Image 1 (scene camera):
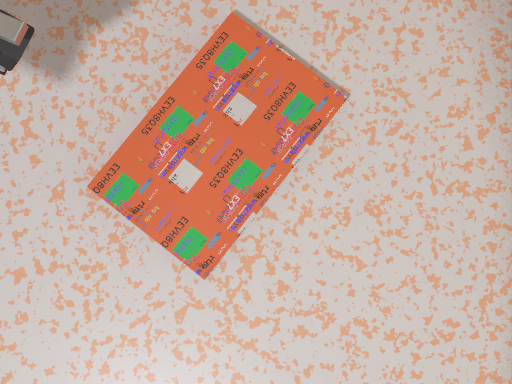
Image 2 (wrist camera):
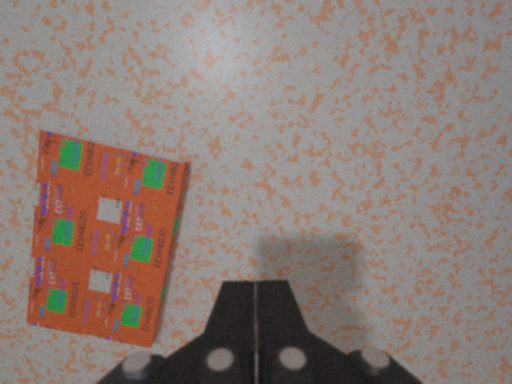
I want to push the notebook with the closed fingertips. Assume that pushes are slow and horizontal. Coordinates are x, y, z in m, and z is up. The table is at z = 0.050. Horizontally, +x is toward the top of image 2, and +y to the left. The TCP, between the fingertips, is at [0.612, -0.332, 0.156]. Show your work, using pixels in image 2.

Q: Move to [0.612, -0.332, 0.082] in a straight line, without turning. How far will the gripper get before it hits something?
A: Path of the gripper's tip: [255, 296] to [254, 221]
Height above the table: 0.106 m to 0.032 m
Nothing is in the way.
Answer: All the way
